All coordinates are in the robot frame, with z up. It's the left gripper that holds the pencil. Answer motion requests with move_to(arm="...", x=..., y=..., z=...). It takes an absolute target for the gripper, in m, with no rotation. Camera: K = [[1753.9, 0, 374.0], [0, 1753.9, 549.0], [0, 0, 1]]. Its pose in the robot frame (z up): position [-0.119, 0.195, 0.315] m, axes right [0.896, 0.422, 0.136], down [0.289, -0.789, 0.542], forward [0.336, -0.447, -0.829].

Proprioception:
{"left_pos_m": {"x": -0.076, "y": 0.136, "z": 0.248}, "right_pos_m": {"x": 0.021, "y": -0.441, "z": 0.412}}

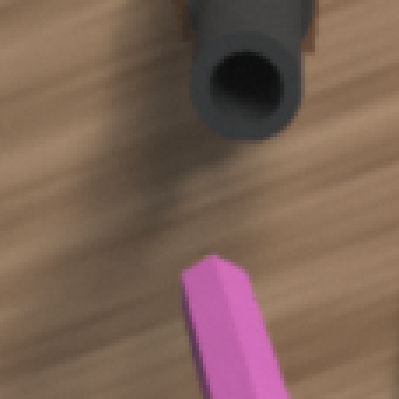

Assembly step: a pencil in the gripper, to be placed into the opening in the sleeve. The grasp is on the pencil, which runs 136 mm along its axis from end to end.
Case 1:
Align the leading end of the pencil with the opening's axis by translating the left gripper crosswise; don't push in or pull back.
move_to(arm="left", x=-0.073, y=0.139, z=0.248)
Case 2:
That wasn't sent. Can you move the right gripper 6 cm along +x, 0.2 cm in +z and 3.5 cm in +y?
move_to(arm="right", x=0.081, y=-0.406, z=0.414)
